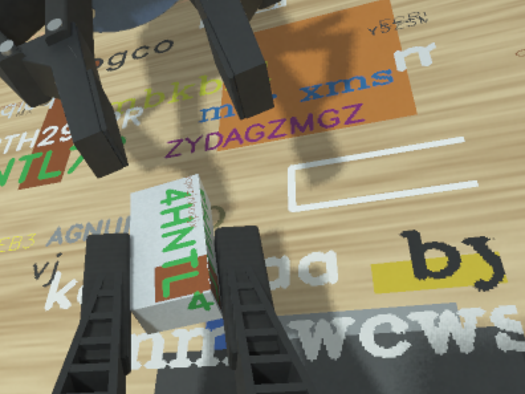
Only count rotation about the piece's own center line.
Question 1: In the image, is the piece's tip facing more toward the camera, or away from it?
Away
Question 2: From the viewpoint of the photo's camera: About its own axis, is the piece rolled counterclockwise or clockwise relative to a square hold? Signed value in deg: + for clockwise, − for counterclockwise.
-17
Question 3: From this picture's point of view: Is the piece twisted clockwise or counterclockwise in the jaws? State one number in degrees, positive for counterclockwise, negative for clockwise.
+17
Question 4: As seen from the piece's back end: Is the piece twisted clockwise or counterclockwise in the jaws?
Counterclockwise
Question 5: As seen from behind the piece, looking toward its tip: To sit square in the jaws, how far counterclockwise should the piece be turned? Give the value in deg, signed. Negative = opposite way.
-17
